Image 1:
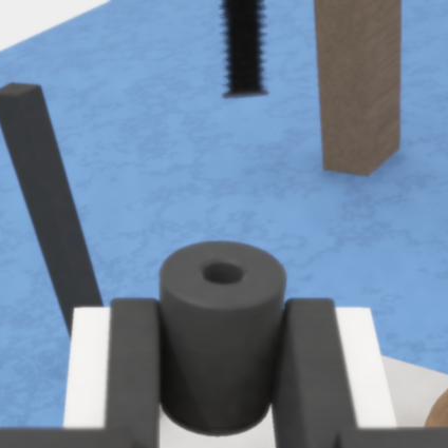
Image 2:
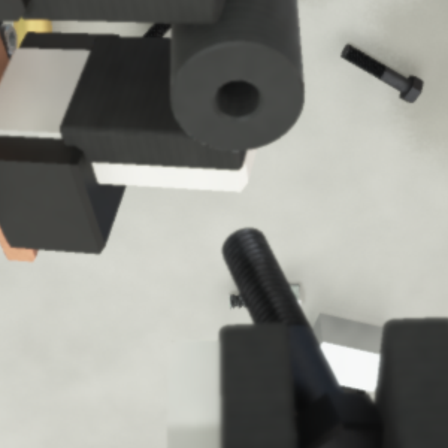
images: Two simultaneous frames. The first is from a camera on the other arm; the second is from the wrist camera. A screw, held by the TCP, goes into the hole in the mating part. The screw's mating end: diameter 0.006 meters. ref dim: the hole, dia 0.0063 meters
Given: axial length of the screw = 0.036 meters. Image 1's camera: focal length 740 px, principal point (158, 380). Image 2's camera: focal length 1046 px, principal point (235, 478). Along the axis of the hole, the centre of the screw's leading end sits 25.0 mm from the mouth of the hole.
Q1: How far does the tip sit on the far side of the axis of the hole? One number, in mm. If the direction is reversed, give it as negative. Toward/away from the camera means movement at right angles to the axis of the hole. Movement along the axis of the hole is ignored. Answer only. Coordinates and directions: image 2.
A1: 1.3

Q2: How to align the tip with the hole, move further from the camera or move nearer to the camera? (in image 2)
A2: Nearer

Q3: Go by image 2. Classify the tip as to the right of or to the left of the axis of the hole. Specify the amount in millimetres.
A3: 0.1 mm right

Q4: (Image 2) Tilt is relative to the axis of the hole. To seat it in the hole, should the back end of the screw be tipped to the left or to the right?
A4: left

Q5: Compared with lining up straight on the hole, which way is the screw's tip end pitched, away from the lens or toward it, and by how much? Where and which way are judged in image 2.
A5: Away from the lens, 6°

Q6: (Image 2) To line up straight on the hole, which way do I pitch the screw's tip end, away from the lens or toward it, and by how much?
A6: Toward the lens, 6°

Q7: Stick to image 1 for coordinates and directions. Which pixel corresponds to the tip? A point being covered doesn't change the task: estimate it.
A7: (245, 96)

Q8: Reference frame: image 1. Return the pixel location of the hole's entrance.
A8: (223, 270)

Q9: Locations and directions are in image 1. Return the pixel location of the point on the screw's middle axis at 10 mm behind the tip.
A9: (242, 5)

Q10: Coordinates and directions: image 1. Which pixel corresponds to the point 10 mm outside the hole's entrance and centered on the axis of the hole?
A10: (227, 207)

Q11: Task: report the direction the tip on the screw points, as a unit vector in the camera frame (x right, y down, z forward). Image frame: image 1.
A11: [0.08, 0.92, 0.39]

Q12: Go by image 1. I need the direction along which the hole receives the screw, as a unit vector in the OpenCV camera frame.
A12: [0.00, 0.77, 0.64]

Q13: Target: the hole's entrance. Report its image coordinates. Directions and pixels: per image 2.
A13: (237, 101)

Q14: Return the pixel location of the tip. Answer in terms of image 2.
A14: (243, 245)

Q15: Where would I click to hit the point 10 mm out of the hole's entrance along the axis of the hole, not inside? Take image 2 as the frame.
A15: (239, 153)

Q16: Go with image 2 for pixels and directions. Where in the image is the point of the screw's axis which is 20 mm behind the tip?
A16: (296, 355)

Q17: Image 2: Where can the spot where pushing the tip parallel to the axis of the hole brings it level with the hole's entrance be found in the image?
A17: (238, 109)

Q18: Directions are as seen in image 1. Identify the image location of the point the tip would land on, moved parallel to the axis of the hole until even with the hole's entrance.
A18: (232, 271)
